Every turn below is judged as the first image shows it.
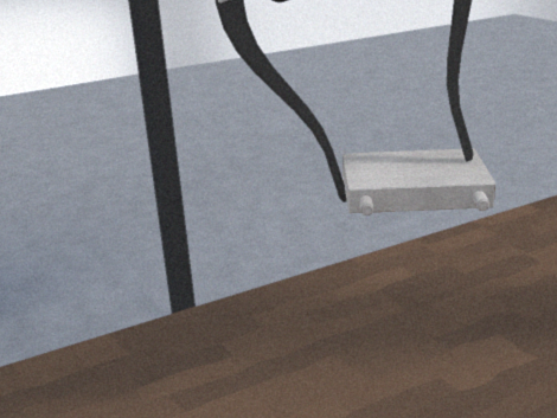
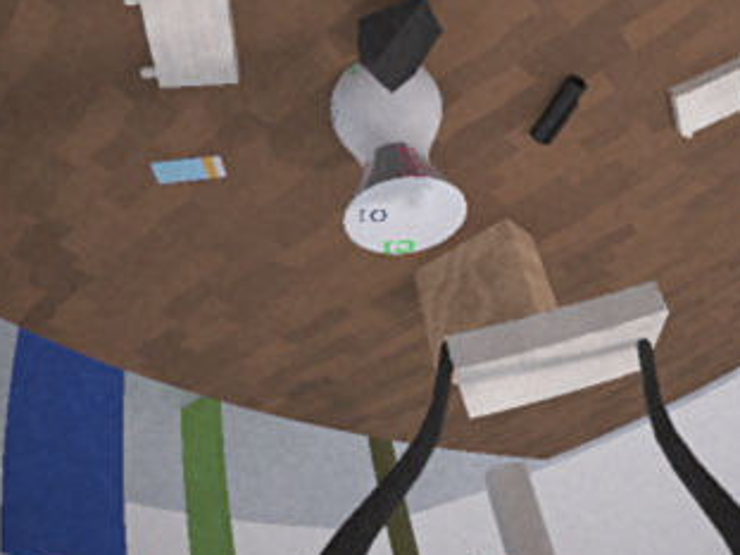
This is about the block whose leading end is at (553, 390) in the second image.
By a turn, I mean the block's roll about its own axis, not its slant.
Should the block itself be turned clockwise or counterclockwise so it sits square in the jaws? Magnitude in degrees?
Counterclockwise, 17°
